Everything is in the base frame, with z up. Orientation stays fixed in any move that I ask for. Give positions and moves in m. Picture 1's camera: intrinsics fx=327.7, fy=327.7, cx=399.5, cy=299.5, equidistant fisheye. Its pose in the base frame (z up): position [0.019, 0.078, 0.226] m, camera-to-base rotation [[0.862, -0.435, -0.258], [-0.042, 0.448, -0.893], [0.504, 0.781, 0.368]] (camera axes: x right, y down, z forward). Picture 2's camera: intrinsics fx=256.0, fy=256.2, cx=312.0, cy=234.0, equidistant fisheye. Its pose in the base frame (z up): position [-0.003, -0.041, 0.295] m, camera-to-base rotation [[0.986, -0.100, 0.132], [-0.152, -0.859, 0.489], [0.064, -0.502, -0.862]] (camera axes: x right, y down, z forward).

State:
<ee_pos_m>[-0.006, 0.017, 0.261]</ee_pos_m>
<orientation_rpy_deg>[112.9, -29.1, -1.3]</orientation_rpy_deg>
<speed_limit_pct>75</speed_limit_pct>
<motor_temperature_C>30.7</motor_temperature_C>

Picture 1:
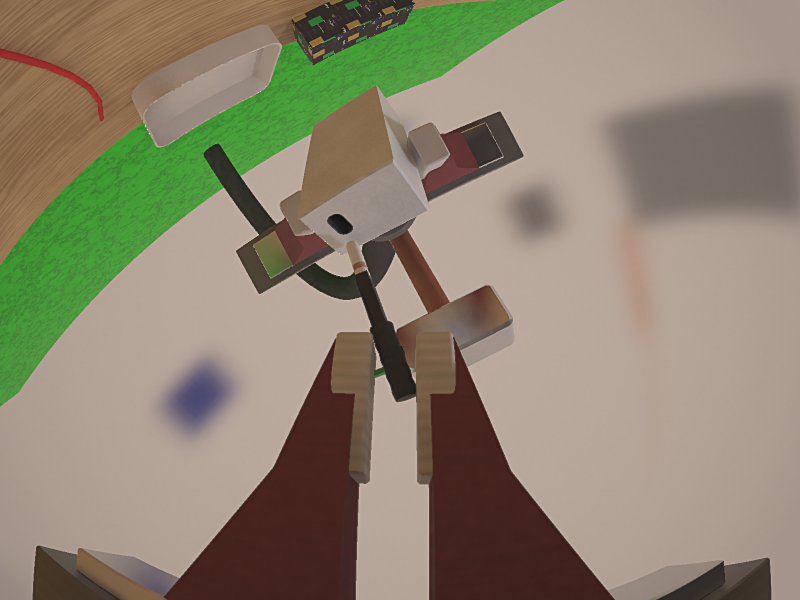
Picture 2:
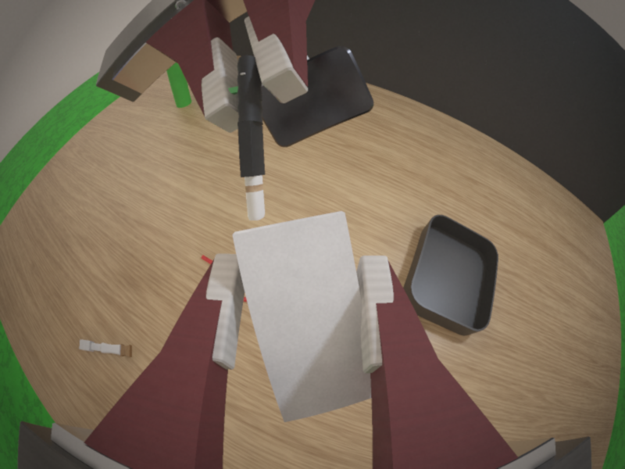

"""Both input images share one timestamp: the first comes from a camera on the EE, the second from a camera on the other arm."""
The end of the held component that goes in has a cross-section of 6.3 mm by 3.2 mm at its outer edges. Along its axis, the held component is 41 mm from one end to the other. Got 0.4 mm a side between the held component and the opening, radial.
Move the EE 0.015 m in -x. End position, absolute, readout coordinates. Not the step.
[-0.021, 0.017, 0.261]
